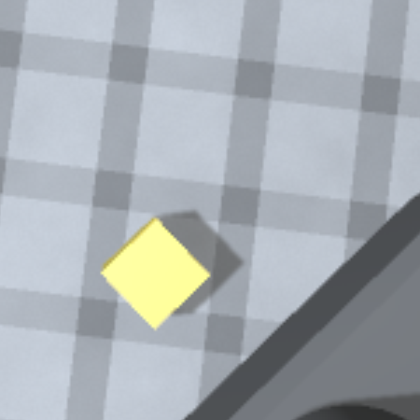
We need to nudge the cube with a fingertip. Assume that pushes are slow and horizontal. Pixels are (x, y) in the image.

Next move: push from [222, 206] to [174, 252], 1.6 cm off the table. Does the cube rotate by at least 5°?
No.
